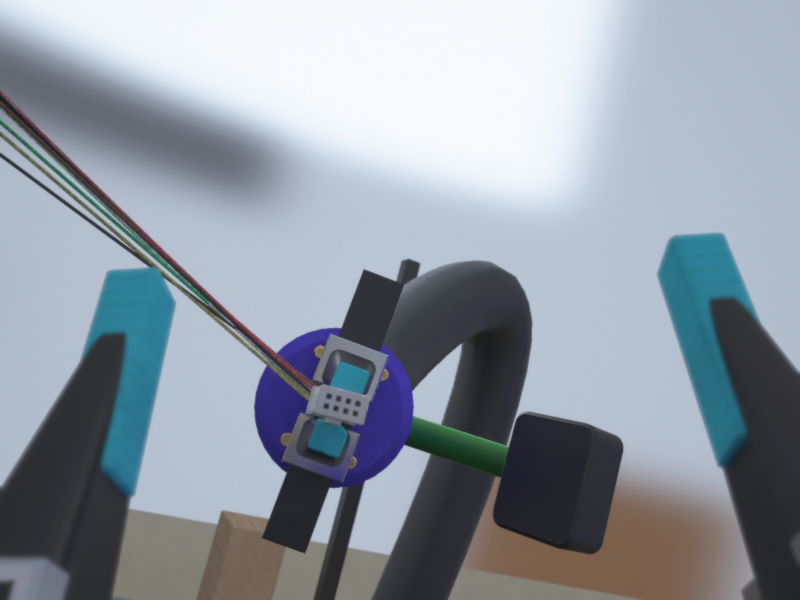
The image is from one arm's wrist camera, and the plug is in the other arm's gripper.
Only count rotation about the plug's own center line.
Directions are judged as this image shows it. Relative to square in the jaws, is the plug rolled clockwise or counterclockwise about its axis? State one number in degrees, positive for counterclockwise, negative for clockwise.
5.6

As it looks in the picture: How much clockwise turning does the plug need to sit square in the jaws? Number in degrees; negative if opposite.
5.6

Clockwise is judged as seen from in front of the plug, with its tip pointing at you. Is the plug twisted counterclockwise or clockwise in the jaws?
Counterclockwise
